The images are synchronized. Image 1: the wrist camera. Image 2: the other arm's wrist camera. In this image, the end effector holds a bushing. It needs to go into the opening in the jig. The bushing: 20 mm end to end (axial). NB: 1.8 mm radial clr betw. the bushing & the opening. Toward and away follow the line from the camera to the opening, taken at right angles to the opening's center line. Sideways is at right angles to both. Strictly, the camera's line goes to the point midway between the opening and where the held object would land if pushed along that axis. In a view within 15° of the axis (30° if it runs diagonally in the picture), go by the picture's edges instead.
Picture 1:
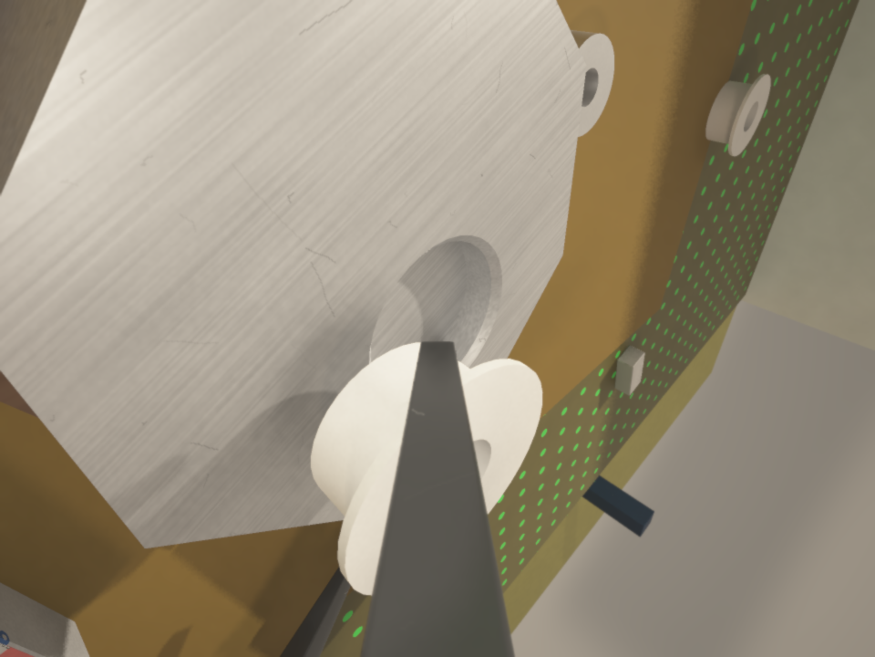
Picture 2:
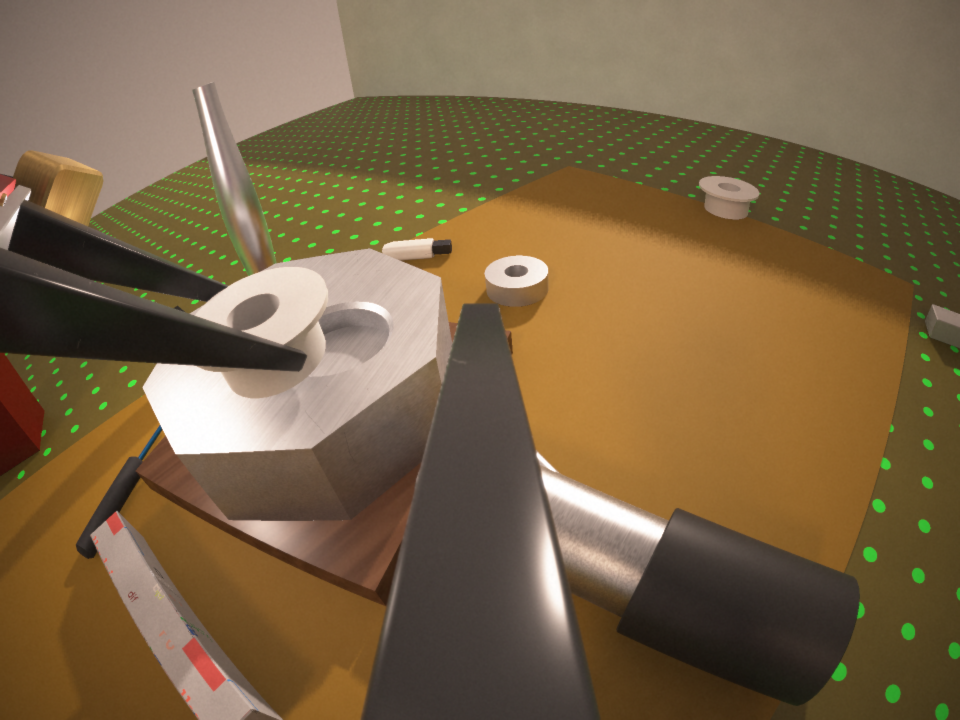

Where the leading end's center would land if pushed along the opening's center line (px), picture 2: (284, 378)
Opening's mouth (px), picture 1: (442, 325)

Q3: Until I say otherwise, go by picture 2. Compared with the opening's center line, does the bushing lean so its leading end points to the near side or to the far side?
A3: Far side

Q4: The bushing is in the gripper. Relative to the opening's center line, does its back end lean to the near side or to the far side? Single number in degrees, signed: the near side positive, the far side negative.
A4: 2
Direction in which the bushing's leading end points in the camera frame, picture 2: [0.11, 0.72, 0.68]
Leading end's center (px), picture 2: (274, 357)
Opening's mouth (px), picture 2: (335, 335)
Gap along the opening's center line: 9.4 mm

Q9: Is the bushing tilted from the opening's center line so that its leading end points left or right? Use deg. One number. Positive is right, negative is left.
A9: 1

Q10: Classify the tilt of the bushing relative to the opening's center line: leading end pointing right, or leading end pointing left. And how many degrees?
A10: Right, 1 degree

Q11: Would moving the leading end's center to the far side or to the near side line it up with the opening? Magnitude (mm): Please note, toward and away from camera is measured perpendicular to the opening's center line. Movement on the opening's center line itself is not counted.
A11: Far side, 12.2 mm

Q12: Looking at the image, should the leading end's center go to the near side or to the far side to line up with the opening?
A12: Far side
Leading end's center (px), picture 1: (388, 421)
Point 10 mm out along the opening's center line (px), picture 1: (474, 344)
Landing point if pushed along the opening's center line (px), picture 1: (360, 398)
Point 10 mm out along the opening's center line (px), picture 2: (328, 313)
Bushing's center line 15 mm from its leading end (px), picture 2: (258, 323)

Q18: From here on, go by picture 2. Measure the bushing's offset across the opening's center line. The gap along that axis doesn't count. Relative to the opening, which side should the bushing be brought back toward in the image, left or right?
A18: Right

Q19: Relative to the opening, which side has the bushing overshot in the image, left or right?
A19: Left
